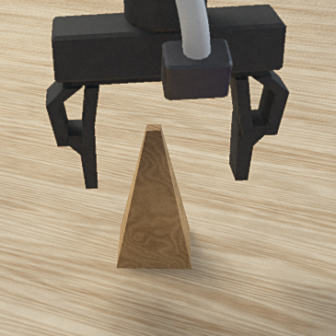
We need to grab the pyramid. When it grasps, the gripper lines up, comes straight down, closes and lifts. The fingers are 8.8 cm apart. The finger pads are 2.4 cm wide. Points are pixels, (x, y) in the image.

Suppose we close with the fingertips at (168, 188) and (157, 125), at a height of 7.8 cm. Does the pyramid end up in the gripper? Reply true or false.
true
